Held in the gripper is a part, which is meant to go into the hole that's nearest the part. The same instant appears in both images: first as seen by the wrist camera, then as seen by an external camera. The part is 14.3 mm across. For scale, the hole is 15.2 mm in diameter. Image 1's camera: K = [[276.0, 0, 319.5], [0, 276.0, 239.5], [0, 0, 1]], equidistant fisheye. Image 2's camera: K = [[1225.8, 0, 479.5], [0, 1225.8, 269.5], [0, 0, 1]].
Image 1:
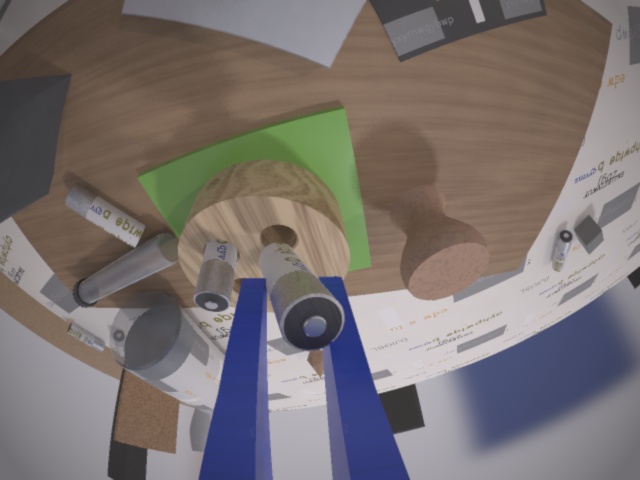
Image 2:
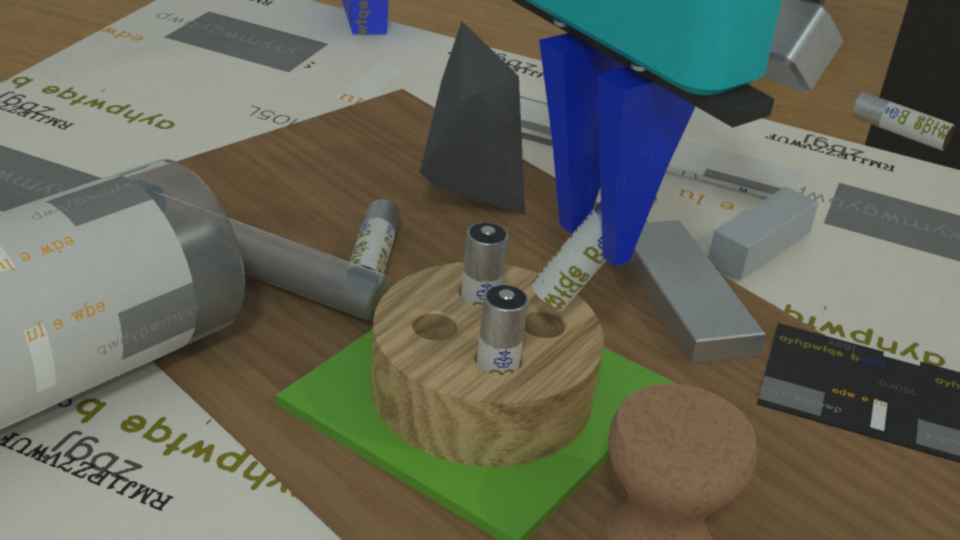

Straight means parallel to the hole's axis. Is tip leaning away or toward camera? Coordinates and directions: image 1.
away

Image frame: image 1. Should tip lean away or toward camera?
toward

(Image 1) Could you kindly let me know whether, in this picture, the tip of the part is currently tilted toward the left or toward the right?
The tip is tilted toward the left.

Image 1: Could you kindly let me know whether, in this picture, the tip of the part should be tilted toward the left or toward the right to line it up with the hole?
The tip should be tilted toward the right.
